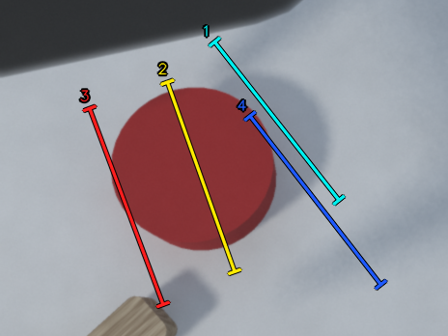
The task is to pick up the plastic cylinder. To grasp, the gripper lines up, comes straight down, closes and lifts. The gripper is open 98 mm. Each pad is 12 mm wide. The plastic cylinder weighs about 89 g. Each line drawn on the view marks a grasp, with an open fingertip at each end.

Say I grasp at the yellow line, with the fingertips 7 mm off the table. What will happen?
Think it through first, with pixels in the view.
Open fingertips: (167, 82) and (234, 271)
Way in: clear.
The fingers overlap it by 20 mm from their tips.
Width at the pads: 68 mm
Once gripped, the pads press on it head-on.
Weight: about 89 g
Center of mass: (198, 171), 2 mm horizontally from the middle of where it's gripped
The pads can hold that.
Answer: It's held firmly, and lifts cleanly.
